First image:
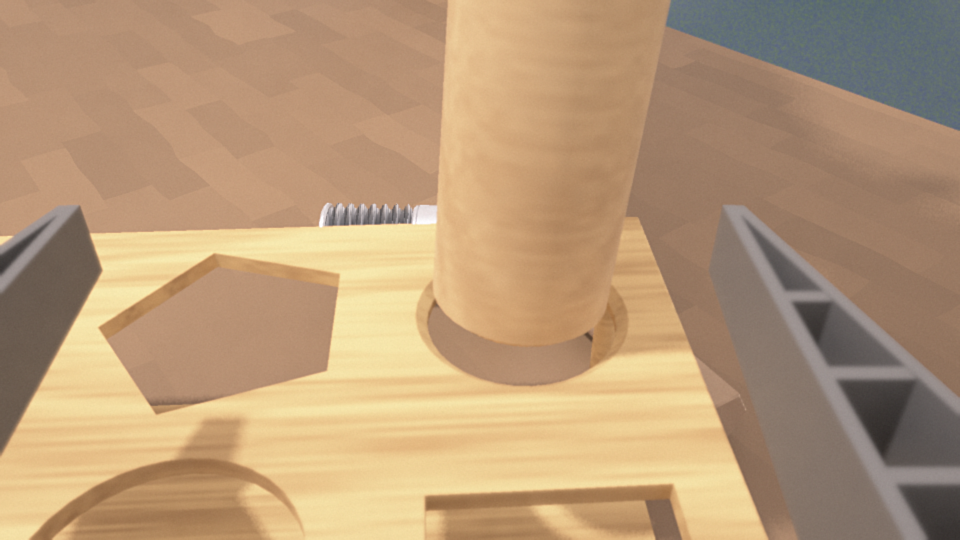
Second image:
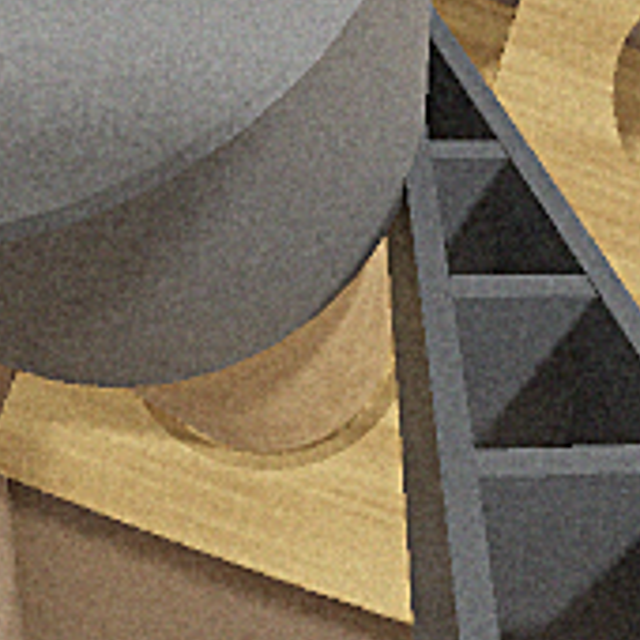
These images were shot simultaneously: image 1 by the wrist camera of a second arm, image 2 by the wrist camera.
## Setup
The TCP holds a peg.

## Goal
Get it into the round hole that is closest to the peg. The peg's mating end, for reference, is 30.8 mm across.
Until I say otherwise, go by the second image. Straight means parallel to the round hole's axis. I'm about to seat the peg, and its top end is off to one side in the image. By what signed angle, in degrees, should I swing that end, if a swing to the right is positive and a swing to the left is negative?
5°
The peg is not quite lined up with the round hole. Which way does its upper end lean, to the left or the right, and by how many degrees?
To the left, 5°
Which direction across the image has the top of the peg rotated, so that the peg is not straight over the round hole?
Left
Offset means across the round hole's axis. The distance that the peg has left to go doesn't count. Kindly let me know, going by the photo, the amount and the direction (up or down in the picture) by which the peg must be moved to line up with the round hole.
Up, 1.3 mm
